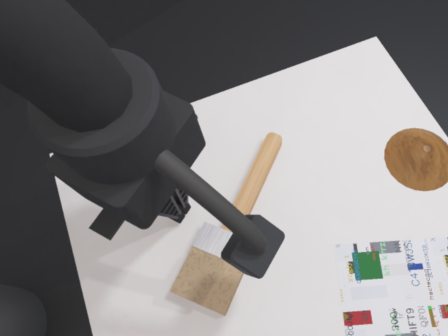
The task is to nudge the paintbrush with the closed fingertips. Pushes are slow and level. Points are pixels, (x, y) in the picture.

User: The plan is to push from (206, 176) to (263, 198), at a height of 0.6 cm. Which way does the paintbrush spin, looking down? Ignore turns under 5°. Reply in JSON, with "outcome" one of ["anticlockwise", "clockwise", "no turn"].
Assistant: {"outcome": "clockwise"}
